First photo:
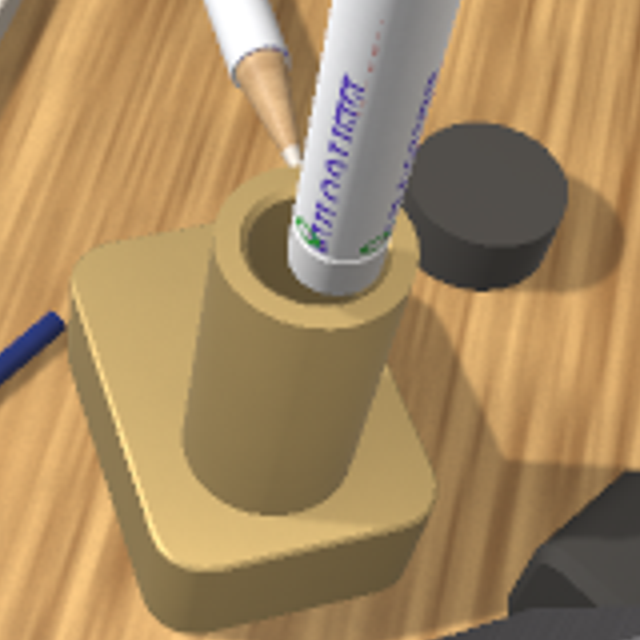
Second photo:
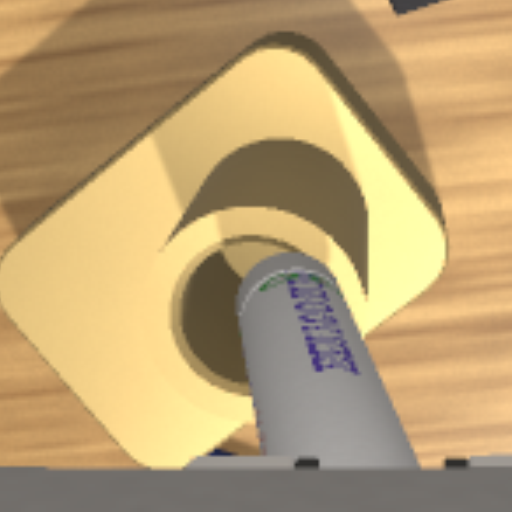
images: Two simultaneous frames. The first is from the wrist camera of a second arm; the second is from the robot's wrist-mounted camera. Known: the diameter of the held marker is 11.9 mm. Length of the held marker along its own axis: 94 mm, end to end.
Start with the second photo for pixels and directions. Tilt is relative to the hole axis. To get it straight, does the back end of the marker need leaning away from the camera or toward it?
Away from the camera
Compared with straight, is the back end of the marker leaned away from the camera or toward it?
Toward the camera
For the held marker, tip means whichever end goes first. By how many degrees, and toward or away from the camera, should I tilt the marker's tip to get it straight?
2 degrees, toward the camera.
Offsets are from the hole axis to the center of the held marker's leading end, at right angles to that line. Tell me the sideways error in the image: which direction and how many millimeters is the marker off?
Right, 3 mm
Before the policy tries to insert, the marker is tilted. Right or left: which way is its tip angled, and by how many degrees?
Left, 8 degrees
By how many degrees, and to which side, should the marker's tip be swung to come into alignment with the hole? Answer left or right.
8 degrees, right
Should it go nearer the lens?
No
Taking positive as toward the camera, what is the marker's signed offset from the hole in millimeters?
+4 mm
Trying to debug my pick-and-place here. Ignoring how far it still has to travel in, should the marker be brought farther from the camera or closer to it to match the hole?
Farther
